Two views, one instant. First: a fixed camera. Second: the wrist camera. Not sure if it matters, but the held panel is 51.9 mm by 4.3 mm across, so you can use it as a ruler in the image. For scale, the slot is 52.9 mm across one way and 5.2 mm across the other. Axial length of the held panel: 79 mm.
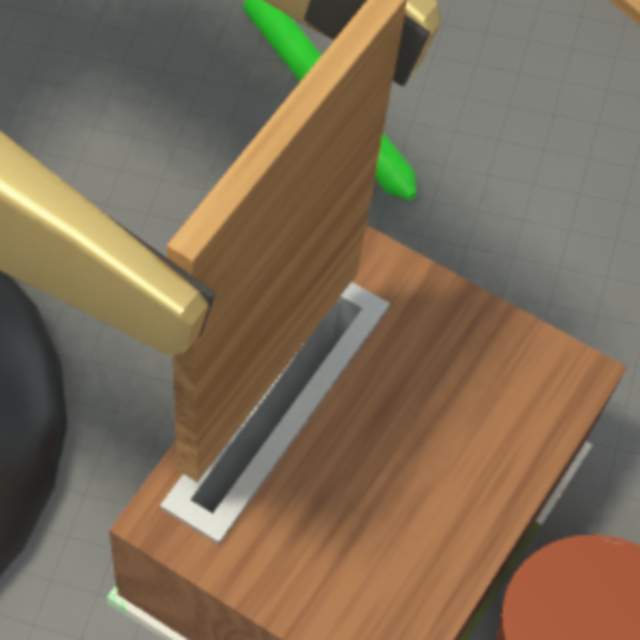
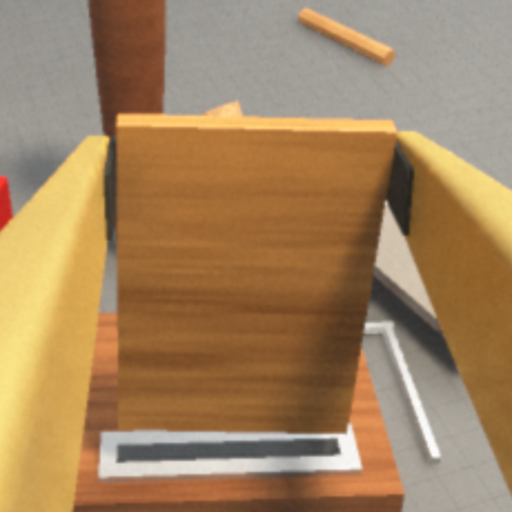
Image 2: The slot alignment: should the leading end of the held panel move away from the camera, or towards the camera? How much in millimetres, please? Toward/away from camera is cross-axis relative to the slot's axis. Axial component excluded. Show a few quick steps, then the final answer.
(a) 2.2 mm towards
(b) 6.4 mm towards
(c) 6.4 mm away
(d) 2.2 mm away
Image 2: leading end at (232, 425), slot at (228, 450)
Image 1: leading end at (269, 371), slot at (278, 401)
Let g be the gap along the axis, d the offset away from image 2's camera, and s the offset to the right in image 2
s ≈ 0.7 mm
In image 2 it looks 5.2 mm out along the axis: 0.65 g + 0.76 d = 5.2
In image 1 it looks 5.4 mm out along the axis: 0.46 g - 0.47 d - 0.75 s = 5.4
Solving: g = 10.6 mm, d = -2.2 mm
=> d

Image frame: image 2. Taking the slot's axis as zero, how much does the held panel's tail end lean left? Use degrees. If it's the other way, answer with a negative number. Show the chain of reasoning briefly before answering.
Leading end at (232, 425)
50 mm back along its center line: (246, 249)
If it were straight, that would be at (236, 251)
The difference has a component of 9.5 px right
At about 4.97 px/mm, that's 9.5 / 4.97 = 1.9 mm
Its tail end leans asin(1.9 / 50) = 2° that way, so its leading end points left
=> -2

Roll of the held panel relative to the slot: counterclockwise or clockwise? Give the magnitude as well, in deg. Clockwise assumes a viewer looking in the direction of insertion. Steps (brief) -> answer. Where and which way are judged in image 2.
Across its leading end, its midline runs from (118, 423) to (345, 427)
Matched to the slot, that would run from (118, 426) to (344, 425)
So it's rolled about 2° clockwise
=> 2° clockwise

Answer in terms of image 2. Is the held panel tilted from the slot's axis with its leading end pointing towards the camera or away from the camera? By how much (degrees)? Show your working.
If it were straight, the held panel would be seen about 42° from end-on
It's seen about 43° from end-on
Its tail end leans 43 - 42 = 1° away from the camera, so its leading end points towards the camera
=> 1° towards
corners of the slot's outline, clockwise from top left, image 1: (339, 295), (362, 308), (212, 514), (189, 500)
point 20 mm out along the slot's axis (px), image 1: (284, 350)
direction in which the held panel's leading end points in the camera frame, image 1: [0.04, 0.36, 0.93]
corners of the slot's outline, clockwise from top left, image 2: (116, 444), (337, 437), (341, 455), (116, 462)
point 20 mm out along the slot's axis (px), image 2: (229, 388)
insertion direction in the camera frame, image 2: [0.01, 0.87, 0.49]
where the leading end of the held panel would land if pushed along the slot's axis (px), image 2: (231, 458)
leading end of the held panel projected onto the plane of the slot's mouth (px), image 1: (266, 397)
